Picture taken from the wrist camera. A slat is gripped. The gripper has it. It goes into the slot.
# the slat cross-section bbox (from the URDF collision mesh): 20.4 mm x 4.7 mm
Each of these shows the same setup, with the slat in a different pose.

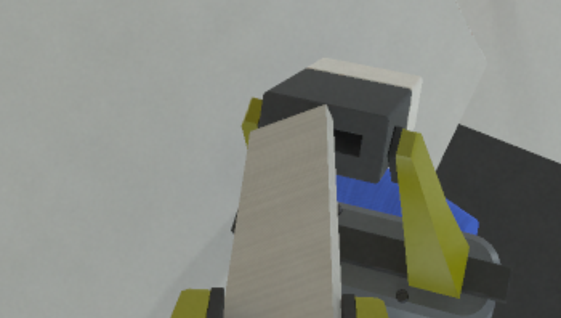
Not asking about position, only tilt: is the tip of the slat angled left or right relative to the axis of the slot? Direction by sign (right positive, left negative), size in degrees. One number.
-15.6

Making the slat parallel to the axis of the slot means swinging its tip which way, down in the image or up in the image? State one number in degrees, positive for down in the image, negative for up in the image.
+13.7

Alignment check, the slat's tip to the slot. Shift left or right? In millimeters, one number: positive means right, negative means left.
+6.0
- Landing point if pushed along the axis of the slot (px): [297, 120]
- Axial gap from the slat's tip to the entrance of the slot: 5.1 mm

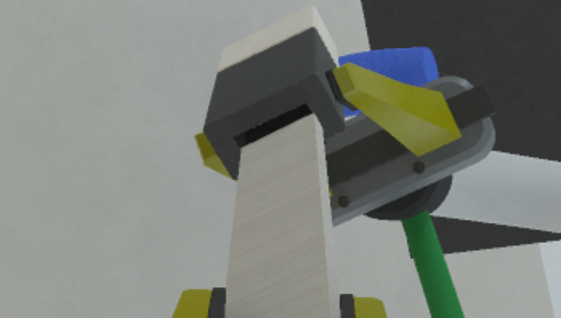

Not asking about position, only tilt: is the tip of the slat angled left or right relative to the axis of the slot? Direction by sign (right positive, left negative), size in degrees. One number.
-1.0

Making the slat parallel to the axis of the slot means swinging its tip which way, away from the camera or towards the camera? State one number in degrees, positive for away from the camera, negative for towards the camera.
-1.8

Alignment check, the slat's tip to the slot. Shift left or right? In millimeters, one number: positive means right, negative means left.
-2.0
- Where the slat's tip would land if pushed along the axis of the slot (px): [282, 126]
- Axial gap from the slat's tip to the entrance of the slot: 6.5 mm
